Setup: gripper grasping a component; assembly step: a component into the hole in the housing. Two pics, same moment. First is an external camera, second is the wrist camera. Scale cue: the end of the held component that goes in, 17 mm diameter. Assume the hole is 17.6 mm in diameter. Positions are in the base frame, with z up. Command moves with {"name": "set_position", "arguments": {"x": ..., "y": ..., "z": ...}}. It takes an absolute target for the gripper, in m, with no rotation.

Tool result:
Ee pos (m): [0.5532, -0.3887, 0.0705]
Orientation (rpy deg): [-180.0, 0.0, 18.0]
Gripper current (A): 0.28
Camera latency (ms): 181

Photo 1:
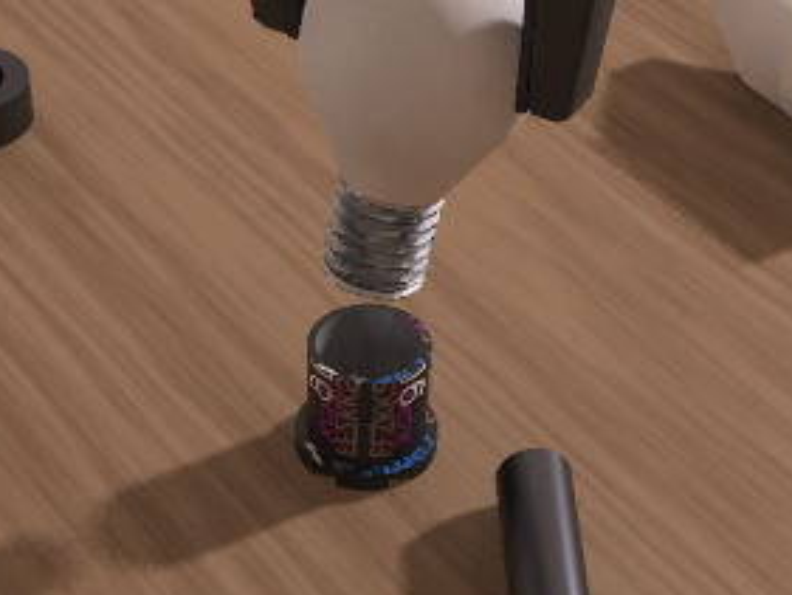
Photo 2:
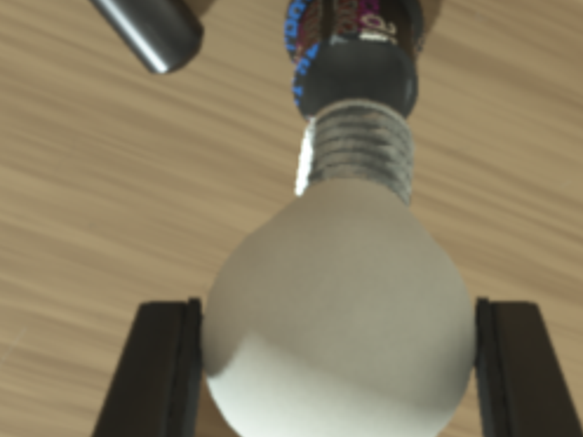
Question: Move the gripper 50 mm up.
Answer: {"name": "set_position", "arguments": {"x": 0.5532, "y": -0.3887, "z": 0.1205}}
